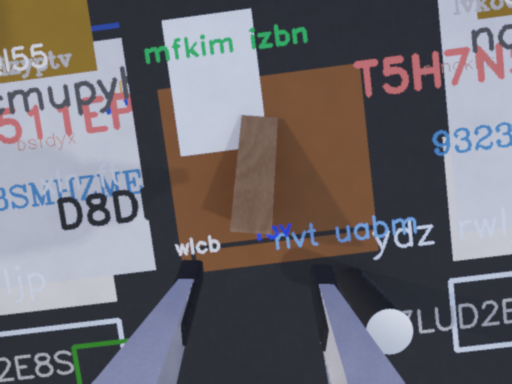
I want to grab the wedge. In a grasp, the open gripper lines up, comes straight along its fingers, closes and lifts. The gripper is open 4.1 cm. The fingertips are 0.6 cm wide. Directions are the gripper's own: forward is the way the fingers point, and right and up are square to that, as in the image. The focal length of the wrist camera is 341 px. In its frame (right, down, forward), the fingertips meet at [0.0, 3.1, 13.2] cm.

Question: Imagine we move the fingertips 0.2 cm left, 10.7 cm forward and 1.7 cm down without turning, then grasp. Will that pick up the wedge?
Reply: Yes.

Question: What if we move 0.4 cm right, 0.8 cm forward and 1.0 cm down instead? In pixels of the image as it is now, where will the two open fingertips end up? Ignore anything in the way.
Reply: [217, 277] and [314, 280]

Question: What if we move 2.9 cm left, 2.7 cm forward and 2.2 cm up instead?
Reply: [145, 186] and [240, 190]

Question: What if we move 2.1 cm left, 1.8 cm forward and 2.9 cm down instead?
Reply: [168, 294] and [254, 297]

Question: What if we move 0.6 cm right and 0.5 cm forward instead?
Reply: [219, 263] and [322, 266]
